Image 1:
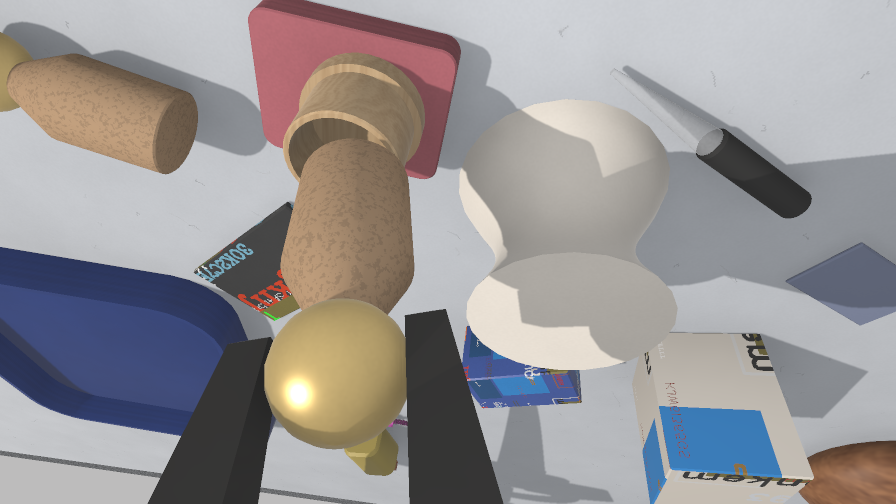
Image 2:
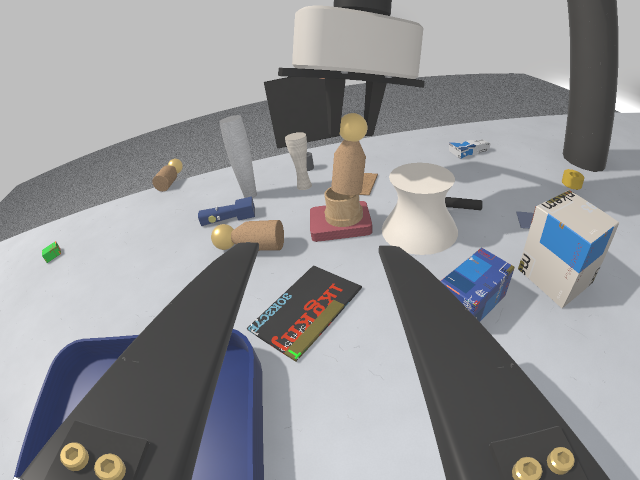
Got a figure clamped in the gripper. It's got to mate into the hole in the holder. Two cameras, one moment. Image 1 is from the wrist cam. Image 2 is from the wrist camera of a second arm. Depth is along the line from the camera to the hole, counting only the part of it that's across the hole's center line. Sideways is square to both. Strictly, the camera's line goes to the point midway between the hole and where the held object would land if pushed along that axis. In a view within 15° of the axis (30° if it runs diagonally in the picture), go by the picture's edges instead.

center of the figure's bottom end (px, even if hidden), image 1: (356, 184)
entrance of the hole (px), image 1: (341, 165)
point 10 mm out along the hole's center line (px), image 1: (329, 192)
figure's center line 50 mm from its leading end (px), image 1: (341, 365)
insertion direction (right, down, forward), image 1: [0.12, -0.73, 0.67]
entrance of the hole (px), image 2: (341, 192)
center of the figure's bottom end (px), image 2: (346, 189)
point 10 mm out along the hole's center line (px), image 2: (340, 181)
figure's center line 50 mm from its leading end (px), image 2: (352, 128)
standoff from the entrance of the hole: 3.0 mm
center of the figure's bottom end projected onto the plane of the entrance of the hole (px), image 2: (346, 192)
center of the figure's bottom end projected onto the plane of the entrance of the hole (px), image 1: (359, 176)
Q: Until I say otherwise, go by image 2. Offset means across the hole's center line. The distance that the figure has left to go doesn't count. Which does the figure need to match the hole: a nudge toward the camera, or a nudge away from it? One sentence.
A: It needs a nudge away from the camera.
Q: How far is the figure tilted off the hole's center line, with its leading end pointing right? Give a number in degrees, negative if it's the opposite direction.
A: -11
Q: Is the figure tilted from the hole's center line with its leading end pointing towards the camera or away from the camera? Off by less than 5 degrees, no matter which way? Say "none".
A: towards
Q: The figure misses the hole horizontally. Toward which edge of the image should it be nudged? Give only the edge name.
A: left
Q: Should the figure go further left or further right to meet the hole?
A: left
